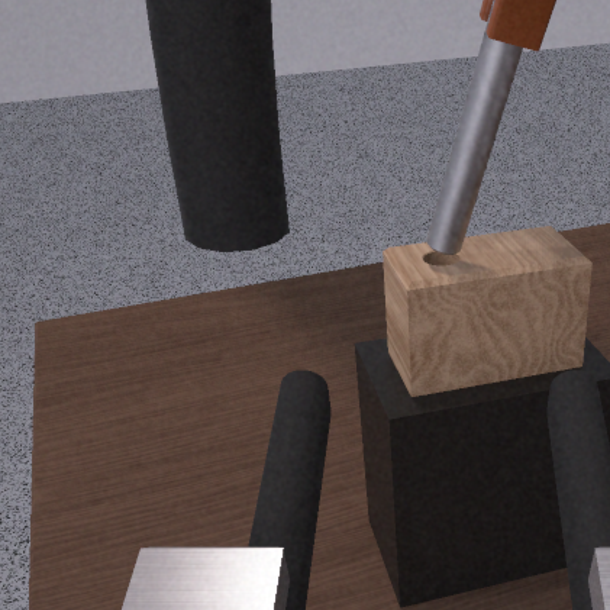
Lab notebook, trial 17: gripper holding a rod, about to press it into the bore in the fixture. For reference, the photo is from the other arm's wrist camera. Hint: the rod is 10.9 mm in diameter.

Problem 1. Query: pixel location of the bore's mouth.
[441, 257]

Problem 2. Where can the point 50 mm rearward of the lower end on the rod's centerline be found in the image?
[490, 84]

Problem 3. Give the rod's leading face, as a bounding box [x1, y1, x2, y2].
[429, 240, 456, 255]

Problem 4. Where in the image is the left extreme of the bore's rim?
[423, 257]

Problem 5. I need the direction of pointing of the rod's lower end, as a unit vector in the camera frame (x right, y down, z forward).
[-0.26, 0.77, 0.58]

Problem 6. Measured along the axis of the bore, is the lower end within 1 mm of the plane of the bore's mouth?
no

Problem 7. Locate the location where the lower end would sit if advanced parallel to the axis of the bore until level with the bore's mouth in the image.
[443, 263]

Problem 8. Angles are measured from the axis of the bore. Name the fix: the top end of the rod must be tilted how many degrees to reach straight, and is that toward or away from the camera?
3 degrees away from the camera

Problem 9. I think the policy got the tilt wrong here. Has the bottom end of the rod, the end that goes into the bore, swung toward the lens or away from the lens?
away

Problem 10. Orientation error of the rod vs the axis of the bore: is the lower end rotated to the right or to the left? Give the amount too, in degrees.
left, 16°

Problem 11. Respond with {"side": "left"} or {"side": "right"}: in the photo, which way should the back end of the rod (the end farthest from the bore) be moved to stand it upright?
{"side": "left"}

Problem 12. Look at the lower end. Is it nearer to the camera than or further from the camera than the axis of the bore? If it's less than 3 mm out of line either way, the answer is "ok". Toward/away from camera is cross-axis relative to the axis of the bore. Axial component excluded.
nearer

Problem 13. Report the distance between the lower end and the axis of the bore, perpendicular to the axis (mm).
4.5 mm
